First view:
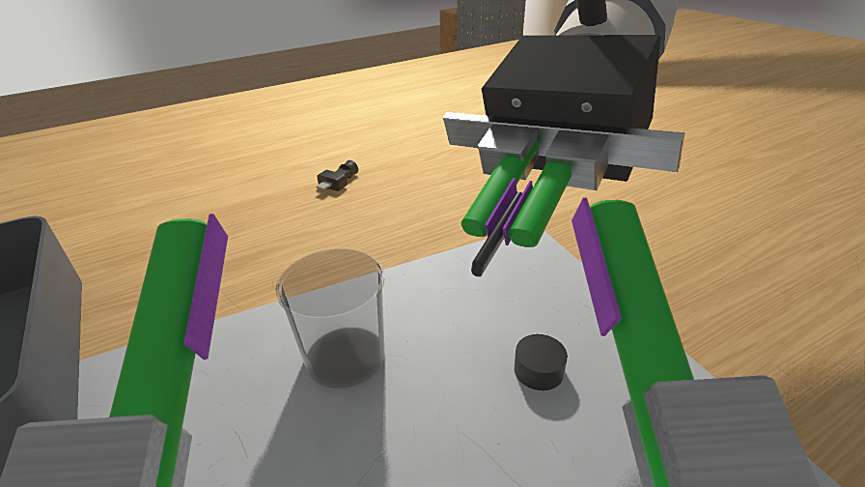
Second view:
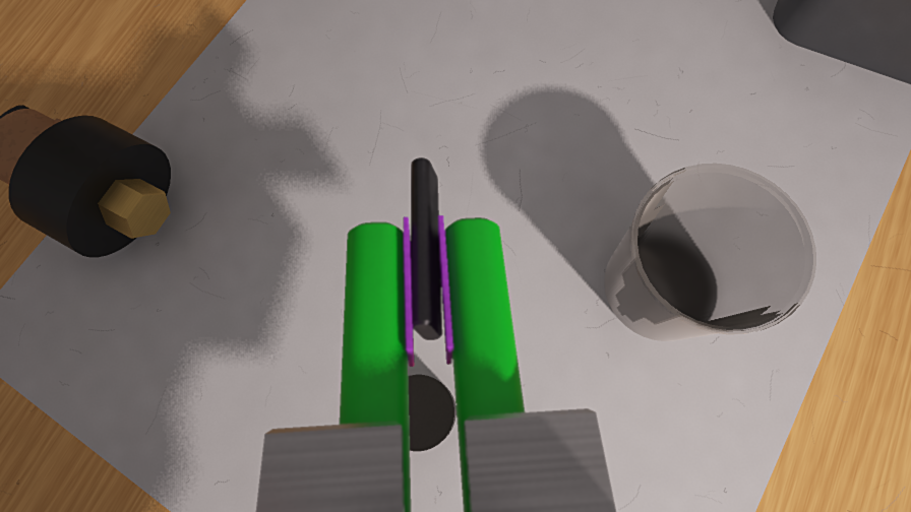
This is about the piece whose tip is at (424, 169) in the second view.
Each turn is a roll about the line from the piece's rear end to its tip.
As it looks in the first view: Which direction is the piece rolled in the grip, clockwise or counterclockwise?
clockwise
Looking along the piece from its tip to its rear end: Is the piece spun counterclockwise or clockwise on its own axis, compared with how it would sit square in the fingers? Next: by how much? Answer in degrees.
clockwise, 17°
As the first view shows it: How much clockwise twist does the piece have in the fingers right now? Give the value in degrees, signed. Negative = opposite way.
17
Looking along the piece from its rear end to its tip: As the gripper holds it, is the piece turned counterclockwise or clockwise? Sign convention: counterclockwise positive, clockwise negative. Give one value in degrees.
17
